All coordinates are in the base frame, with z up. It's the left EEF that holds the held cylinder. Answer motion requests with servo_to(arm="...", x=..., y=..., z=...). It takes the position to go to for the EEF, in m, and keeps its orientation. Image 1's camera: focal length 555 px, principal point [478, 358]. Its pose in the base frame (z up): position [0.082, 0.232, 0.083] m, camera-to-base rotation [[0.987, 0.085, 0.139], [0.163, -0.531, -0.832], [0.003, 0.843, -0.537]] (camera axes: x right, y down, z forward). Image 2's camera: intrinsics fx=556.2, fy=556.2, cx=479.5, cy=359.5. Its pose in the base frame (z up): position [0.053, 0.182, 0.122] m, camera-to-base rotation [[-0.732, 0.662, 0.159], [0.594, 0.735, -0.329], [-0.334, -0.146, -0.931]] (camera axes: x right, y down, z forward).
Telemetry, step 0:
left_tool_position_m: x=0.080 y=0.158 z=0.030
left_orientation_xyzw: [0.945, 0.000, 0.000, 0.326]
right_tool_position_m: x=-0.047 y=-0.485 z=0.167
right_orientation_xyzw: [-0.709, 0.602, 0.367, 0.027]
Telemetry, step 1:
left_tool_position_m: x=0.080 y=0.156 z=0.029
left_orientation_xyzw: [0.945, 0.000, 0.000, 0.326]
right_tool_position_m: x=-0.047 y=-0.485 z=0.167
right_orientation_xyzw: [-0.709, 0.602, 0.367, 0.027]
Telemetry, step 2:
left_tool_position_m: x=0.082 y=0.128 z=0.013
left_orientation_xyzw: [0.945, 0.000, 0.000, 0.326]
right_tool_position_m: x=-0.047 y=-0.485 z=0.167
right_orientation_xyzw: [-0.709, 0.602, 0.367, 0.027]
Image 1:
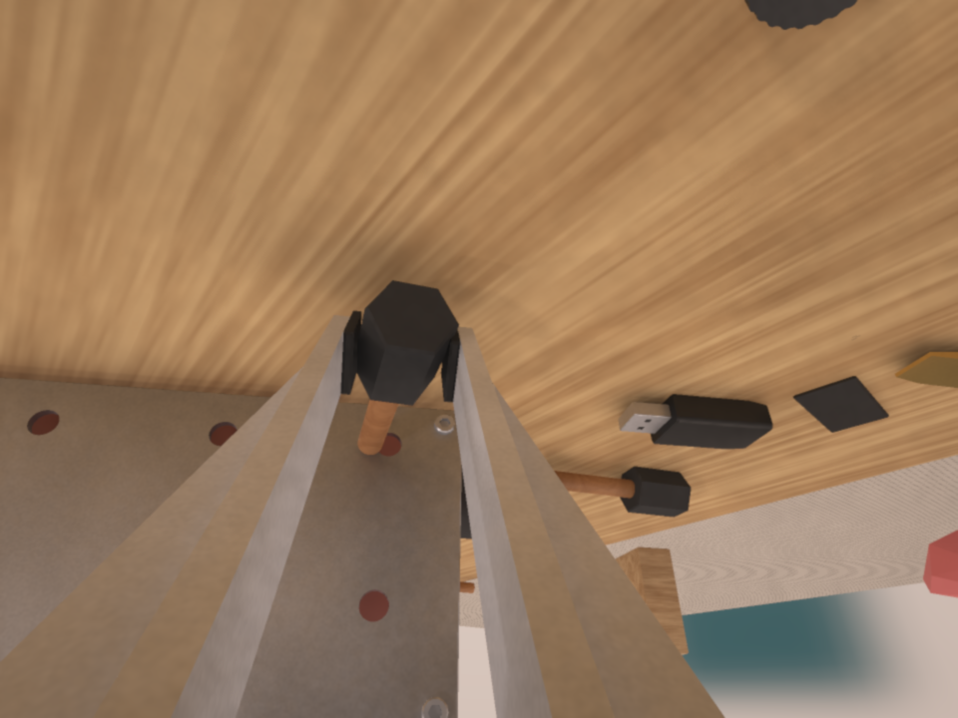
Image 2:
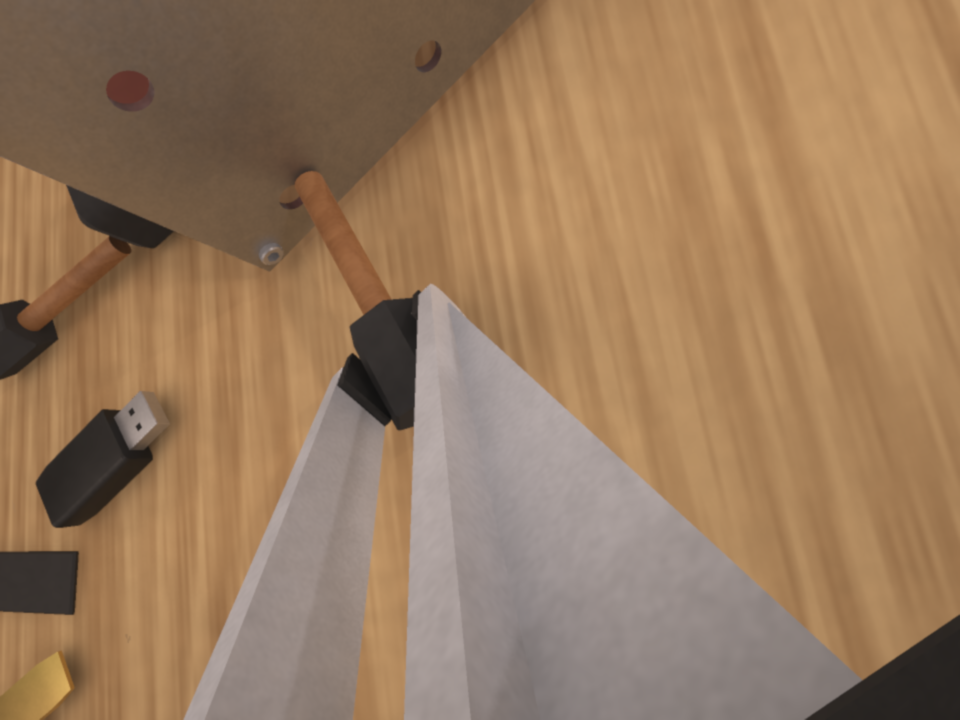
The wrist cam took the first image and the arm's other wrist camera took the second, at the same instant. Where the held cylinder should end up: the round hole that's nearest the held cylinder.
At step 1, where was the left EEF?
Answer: x=0.080 y=0.156 z=0.029
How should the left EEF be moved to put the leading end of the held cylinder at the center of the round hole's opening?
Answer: servo_to(arm="left", x=0.087, y=0.127, z=0.013)
